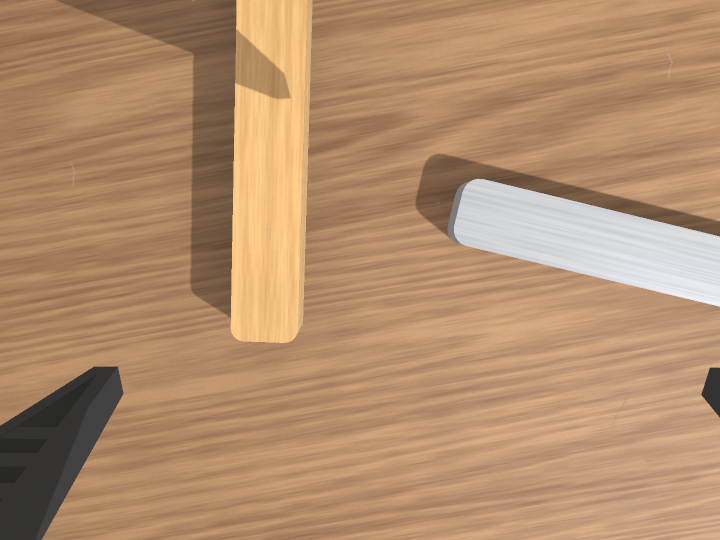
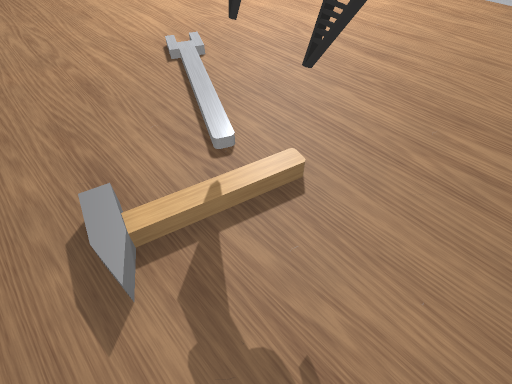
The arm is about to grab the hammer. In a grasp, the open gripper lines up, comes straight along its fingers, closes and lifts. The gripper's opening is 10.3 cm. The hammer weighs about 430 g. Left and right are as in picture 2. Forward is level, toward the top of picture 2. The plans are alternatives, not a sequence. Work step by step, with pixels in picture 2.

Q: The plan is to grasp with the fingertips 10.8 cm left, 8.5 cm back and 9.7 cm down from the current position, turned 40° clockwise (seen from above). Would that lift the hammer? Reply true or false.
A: Open fingertips: (106, 259) and (157, 163)
Their height above the table: 1.4 cm
Way in: a finger hits the hammer at (108, 255).
Answer: false

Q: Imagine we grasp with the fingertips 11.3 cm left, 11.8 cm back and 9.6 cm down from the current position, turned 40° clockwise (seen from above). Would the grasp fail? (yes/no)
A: Open fingertips: (82, 302) and (143, 188)
Their height above the table: 1.5 cm
Way in: clear.
The fingers overlap it by 1.2 cm from their tips.
They meet a corner or a slope.
That's too steep for friction to hold.
Answer: yes

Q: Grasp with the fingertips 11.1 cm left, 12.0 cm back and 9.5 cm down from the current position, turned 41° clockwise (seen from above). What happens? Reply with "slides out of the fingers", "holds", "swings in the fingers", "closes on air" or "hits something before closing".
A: Open fingertips: (81, 305) and (146, 189)
Their height above the table: 1.6 cm
Way in: clear.
The fingers overlap it by 1.1 cm from their tips.
They meet a corner or a slope.
That's too steep for friction to hold.
Answer: slides out of the fingers

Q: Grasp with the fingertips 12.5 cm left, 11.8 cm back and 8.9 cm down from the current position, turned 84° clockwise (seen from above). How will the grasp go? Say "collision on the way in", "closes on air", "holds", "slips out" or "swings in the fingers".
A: Open fingertips: (21, 269) and (161, 199)
Their height above the table: 2.2 cm
Way in: clear.
The fingers overlap it by 0.5 cm from their tips.
Width at the pads: 2.6 cm
Once gripped, the pads press on it about 5° from head-on.
Weight: about 430 g
Center of mass: (121, 227)
The pads can hold that.
Answer: holds
